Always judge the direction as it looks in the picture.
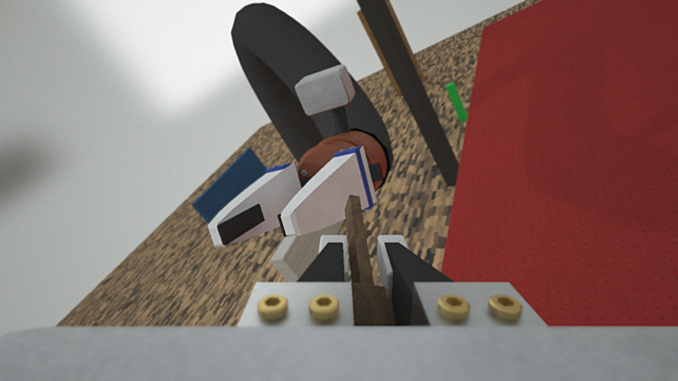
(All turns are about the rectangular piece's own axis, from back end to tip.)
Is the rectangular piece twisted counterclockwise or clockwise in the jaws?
clockwise
